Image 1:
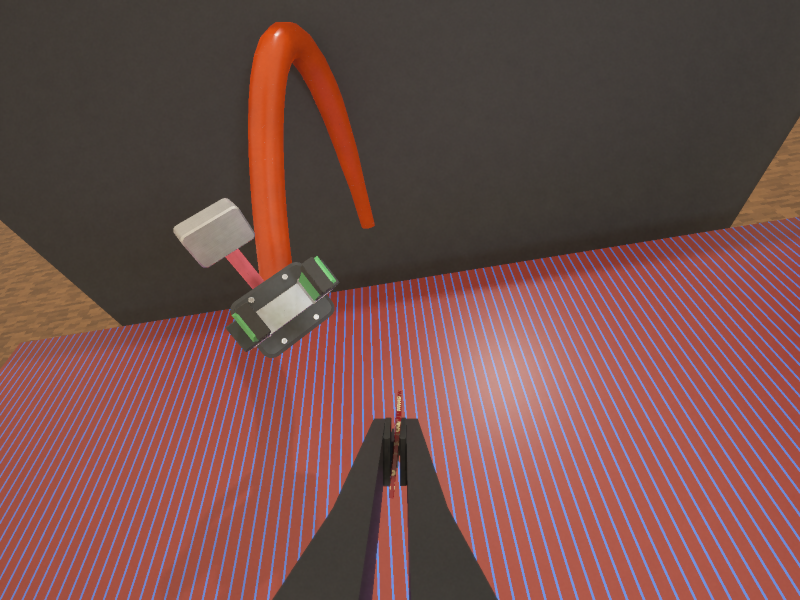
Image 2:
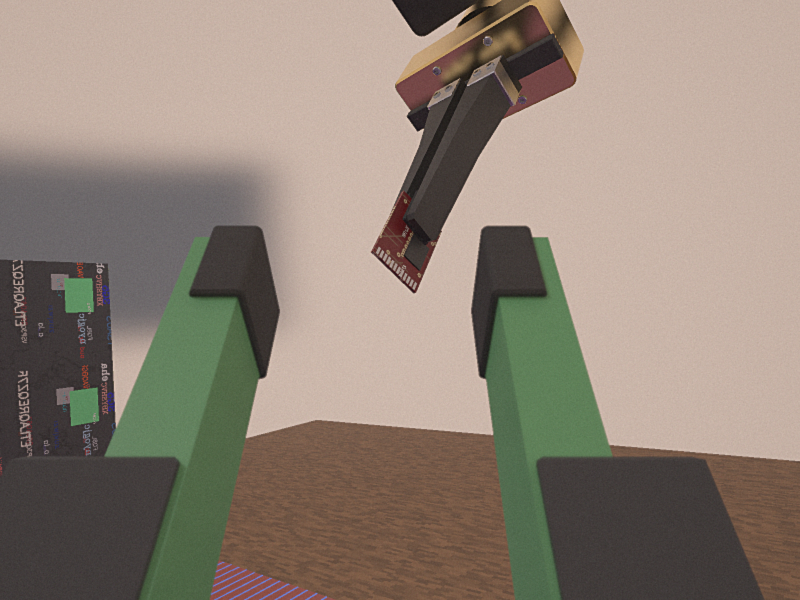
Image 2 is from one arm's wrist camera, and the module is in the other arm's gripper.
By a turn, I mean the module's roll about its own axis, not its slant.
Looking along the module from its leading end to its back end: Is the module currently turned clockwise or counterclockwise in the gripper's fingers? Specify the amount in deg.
Counterclockwise, 6 deg

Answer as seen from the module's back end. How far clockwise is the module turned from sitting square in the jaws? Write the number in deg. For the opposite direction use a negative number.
+6

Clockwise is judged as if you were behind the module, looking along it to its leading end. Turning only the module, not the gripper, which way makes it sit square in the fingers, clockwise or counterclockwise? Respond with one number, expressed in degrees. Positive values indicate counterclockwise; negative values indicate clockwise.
+6

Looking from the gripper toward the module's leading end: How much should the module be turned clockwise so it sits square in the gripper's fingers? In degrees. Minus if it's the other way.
-6
